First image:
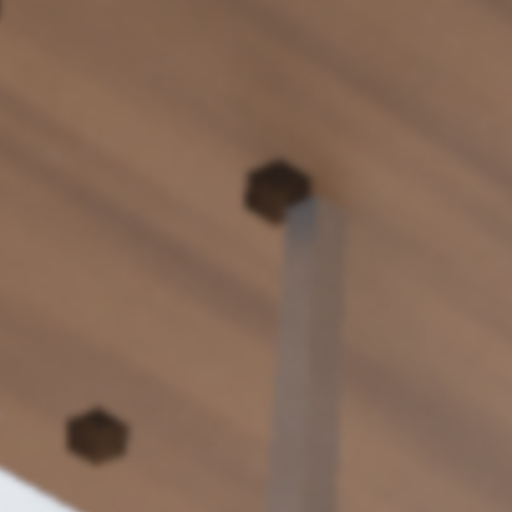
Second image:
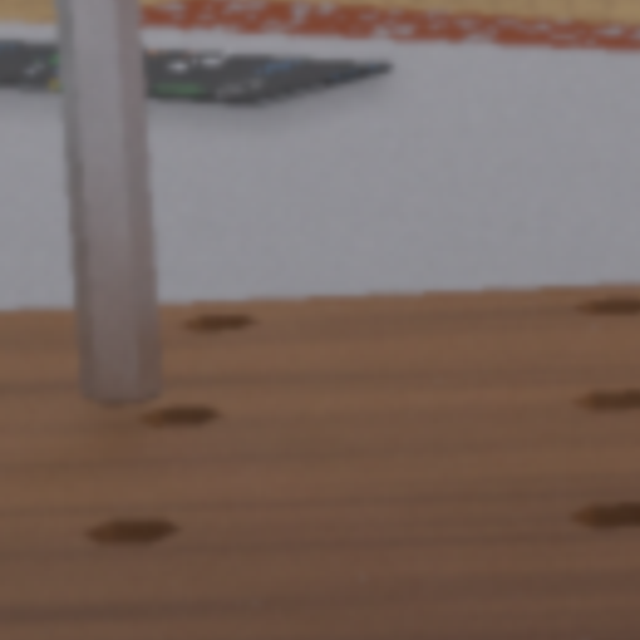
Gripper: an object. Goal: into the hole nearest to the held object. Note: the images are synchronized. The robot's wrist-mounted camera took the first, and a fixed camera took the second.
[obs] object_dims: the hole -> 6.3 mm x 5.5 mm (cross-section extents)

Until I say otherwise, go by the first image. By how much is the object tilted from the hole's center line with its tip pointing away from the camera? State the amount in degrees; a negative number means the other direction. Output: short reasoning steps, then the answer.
If it were straight, the object would be seen about 27° from end-on
It's seen about 28° from end-on
Its tail end leans 28 - 27 = 1° farther from the camera, so its tip points closer to the camera
=> -1
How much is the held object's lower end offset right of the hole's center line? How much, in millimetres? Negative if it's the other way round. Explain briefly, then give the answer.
Tip at (316, 224), hole at (277, 192)
Gap along the axis ≈ 1.4 mm
Pushed straight in, it lands at (316, 216)
Its miss has a component of 39.2 px right
Scale that way ≈ 12.13 px/mm
Offset = 39.2 / 12.13 = 3.2 mm
=> 3.2
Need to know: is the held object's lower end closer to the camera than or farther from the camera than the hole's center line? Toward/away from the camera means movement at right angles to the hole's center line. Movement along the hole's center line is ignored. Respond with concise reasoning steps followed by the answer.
The first image: tip at (316, 224), hole at (277, 192)
The second image: tip at (122, 398), hole at (179, 416)
Let g be the gap along the axis, d the offset away from the first image's camera, and s the offset to the right in the first image
s ≈ 3.2 mm
In the first image it looks 2.4 mm out along the axis: 0.45 g + 0.89 d - 0.01 s = 2.4
In the second image it looks 1.5 mm out along the axis: 0.97 g + 0.21 d - 0.1 s = 1.5
Solving: g = 1.4 mm, d = 2.0 mm
=> Farther
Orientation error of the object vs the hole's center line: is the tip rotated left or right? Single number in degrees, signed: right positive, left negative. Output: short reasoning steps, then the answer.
Tip at (316, 224)
30 mm back along its center line: (305, 421)
If it were straight, that would be at (313, 418)
The difference has a component of 7.3 px left
At about 13.64 px/mm, that's 7.3 / 13.64 = 0.5 mm
Its tail end leans asin(0.5 / 30) = 1° that way, so its tip points right
=> 1
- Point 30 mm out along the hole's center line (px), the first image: (270, 382)
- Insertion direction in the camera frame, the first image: [0.01, -0.65, 0.76]
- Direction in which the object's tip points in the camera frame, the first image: [0.02, -0.66, 0.75]
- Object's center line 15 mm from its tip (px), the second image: (108, 180)
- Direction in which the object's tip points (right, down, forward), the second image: [0.07, 1.00, 0.07]
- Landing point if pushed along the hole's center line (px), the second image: (124, 418)
